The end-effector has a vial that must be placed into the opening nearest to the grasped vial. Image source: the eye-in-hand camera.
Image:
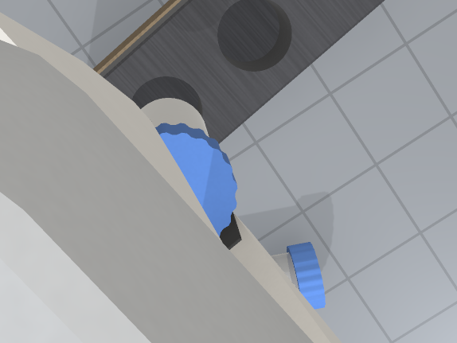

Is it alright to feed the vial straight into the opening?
Yes. It's lined up and straight, so slide it straight in.
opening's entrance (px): [166, 112]
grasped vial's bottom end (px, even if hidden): [168, 134]
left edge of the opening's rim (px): [129, 112]
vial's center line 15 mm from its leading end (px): [169, 147]
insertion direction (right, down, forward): [-0.02, -0.18, 0.98]
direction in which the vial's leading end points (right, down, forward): [-0.02, -0.19, 0.98]

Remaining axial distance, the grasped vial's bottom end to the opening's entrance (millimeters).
Can't tell exactly when looking along the axis: probably 21 to 47 mm. A look from the side would help.
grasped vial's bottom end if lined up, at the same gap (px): [167, 133]
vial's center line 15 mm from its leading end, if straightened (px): [169, 147]
